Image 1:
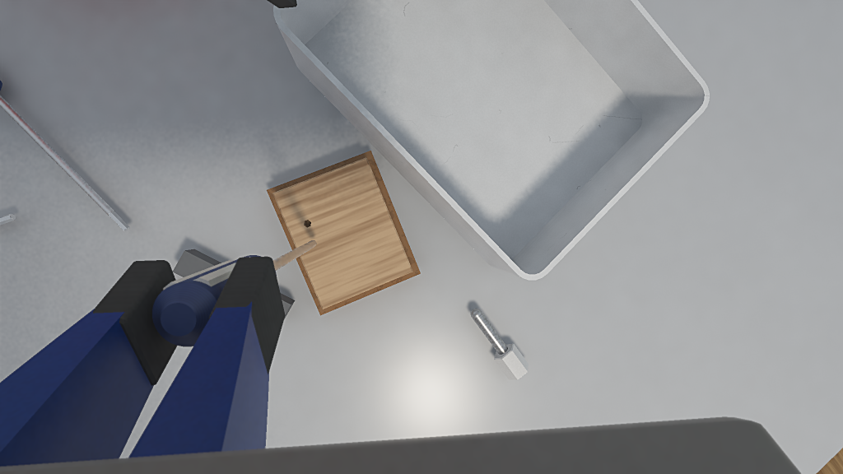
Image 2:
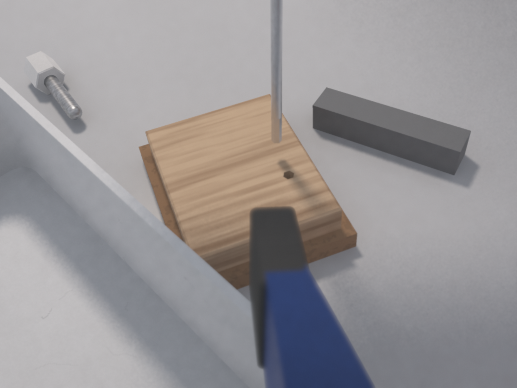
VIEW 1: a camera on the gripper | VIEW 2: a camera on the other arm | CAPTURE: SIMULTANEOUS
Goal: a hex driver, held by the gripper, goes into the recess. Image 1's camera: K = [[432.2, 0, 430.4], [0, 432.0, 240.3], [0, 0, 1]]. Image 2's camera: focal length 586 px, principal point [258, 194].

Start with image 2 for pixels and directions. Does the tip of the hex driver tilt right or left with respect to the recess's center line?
Left
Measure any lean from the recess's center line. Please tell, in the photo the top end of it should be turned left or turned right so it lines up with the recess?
left
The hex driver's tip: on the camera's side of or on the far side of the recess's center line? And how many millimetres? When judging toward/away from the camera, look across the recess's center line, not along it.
9 mm to the far side
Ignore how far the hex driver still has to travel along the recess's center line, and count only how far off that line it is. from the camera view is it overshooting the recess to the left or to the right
to the left
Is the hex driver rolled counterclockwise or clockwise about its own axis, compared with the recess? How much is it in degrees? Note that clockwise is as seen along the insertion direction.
Can't tell exactly from this view: probably between 29° clockwise and 2° counterclockwise. I'd look again from closer, or from another side.
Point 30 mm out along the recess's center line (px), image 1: [296, 223]
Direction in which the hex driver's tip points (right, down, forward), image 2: [0.02, 0.70, 0.72]
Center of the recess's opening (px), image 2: [288, 174]
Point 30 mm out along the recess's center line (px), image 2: [284, 102]
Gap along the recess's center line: 6 mm
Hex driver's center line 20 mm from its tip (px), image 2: [276, 89]
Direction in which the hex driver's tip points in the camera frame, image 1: [-0.08, -0.10, 0.99]
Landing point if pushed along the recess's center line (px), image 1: [315, 242]
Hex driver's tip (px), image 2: [276, 140]
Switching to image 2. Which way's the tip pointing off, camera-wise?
Toward the camera.
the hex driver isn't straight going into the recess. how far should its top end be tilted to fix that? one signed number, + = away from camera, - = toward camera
-3°
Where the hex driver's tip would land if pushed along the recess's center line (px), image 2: [277, 155]
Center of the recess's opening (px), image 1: [307, 223]
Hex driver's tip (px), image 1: [313, 243]
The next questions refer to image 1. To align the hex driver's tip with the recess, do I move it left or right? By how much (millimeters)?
4 mm left
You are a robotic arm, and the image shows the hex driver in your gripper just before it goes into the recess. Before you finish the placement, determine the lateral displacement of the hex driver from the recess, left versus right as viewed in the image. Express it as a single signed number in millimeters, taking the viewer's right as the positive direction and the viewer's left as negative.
+4 mm
